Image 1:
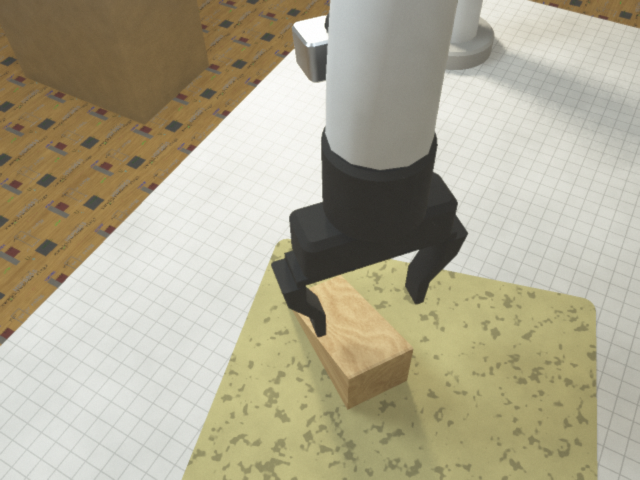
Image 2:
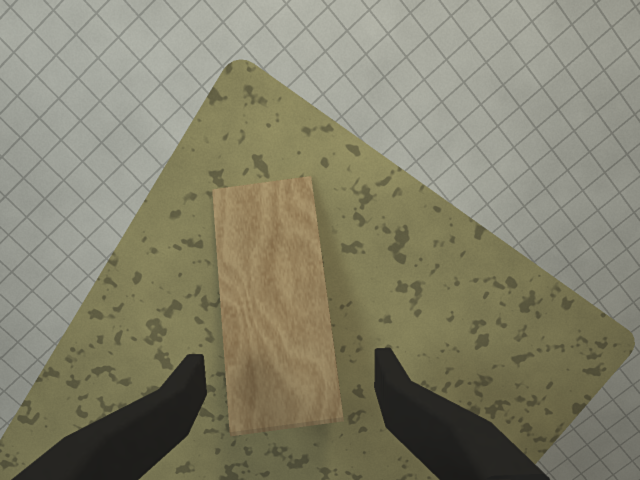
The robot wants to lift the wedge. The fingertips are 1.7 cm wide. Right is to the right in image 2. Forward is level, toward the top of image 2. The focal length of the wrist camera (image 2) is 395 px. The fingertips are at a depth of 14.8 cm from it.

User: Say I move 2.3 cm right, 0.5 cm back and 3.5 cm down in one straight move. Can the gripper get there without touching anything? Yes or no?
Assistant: No
